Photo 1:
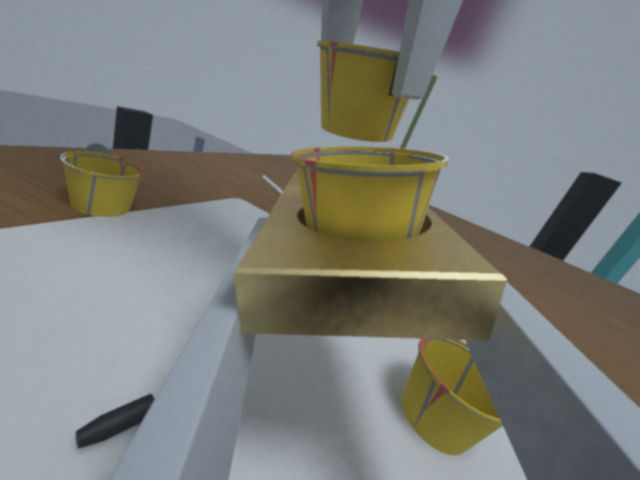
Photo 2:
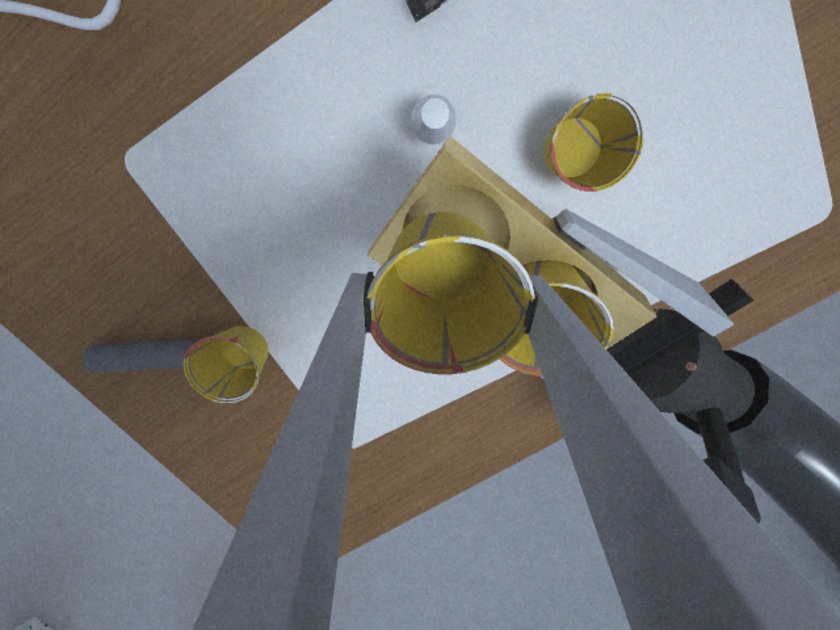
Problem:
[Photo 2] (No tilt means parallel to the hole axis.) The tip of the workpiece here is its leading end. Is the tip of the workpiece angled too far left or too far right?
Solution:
Too far left
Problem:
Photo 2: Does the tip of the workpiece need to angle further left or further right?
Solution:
Further right
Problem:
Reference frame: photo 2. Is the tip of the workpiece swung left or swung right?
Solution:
It's swung left.
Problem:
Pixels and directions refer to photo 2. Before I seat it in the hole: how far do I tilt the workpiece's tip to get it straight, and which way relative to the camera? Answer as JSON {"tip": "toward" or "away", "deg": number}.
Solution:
{"tip": "toward", "deg": 3}
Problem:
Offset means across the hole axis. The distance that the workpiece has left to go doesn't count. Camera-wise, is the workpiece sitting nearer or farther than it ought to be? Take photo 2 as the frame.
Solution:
nearer
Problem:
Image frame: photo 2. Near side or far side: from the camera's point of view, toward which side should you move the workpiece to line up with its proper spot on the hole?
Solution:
Far side
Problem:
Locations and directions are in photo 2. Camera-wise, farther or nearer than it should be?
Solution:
Nearer
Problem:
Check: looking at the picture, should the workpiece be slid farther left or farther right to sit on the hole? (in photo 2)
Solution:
Farther right
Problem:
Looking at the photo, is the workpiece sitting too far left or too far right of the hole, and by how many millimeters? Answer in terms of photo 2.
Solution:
Too far left, 3.5 mm
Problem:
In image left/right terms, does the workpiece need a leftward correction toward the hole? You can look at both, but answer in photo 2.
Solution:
No
